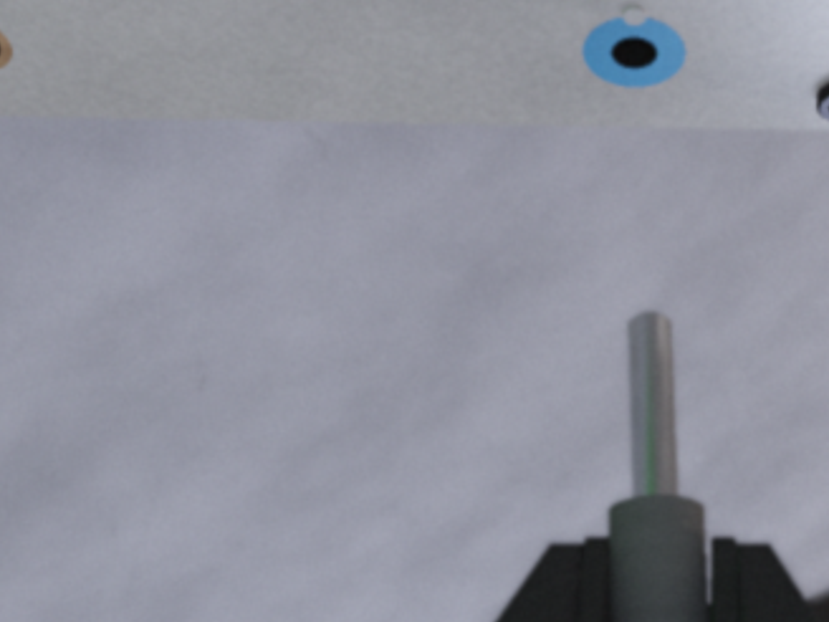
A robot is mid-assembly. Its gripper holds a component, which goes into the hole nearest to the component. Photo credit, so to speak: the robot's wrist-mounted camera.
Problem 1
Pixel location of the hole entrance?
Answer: (634, 52)
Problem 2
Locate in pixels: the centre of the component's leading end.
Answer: (649, 317)
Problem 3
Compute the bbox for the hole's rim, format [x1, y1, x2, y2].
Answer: [610, 36, 657, 68]
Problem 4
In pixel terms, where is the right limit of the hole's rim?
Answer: (657, 53)
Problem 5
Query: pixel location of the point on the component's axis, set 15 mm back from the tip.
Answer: (654, 476)
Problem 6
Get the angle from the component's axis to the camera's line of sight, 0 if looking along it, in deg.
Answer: 63.3 deg
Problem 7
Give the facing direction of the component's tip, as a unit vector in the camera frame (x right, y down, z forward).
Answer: [-0.04, -0.92, 0.40]
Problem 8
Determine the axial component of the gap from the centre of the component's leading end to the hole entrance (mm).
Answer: 21.3 mm
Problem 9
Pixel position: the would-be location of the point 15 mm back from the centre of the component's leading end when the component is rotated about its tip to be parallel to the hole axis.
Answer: (648, 472)
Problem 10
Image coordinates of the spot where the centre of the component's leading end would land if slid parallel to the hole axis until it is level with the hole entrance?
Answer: (649, 127)
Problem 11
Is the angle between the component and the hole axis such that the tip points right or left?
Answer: left
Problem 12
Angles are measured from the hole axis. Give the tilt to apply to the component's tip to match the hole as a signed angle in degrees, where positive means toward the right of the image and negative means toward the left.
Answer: +2.0°
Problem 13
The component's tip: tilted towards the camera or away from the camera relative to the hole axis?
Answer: towards
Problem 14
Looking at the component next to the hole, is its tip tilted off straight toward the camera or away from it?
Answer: Its tip is tilted off toward the camera.
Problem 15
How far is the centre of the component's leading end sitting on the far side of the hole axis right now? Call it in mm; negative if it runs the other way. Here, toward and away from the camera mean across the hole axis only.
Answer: 10.5
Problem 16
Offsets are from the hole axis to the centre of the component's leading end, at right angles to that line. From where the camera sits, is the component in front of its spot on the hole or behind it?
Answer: behind
